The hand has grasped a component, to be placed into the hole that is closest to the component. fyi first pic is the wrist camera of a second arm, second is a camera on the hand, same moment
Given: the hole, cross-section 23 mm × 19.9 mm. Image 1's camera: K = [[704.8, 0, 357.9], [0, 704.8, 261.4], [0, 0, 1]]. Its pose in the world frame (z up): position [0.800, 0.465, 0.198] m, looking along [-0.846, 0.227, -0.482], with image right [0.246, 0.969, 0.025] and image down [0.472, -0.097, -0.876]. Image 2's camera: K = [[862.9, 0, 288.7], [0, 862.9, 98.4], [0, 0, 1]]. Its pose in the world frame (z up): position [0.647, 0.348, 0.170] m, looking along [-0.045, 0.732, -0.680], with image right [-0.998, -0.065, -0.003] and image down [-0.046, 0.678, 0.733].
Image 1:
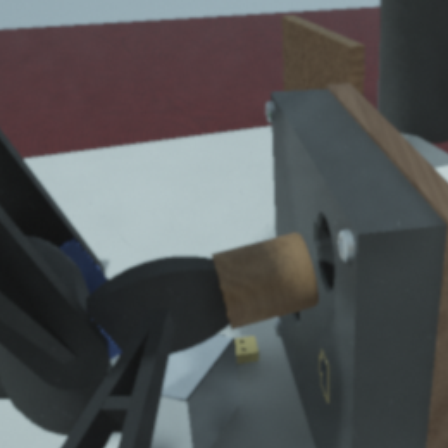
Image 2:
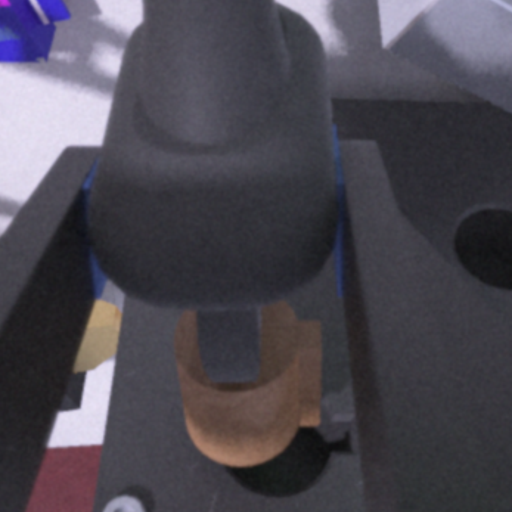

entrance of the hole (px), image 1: (324, 253)
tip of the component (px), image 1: (307, 268)
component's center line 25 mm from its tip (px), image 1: (210, 294)
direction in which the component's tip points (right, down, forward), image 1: [0.94, -0.25, 0.22]
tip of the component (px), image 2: (243, 413)
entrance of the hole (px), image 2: (277, 432)
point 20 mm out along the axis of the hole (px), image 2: (281, 382)
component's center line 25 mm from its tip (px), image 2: (236, 324)
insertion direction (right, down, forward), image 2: [-0.04, 0.68, 0.73]
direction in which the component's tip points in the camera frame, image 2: [0.01, 0.77, 0.63]
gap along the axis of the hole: 6.0 mm
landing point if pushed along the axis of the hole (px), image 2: (243, 427)
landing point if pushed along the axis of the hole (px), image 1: (330, 266)
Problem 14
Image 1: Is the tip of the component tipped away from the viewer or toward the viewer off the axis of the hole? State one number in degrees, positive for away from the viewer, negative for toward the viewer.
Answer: -1
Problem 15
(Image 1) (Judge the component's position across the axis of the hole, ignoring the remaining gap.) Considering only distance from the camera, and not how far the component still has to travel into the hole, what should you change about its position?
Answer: Move it farther from the camera
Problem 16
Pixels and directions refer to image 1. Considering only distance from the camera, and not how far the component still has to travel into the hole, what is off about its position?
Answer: It is too close to the camera
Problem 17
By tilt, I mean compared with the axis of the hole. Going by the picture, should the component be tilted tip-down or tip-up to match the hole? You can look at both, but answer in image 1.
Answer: tip-down
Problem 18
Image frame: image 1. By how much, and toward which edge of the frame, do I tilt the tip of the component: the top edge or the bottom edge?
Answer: 8° toward the bottom edge
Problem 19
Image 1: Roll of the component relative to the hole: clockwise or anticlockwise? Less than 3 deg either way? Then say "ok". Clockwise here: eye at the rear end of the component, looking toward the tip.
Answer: ok
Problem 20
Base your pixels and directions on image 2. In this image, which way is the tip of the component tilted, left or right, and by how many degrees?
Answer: Right, 3 degrees
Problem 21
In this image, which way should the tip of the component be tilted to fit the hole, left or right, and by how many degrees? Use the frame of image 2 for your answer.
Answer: Left, 3 degrees
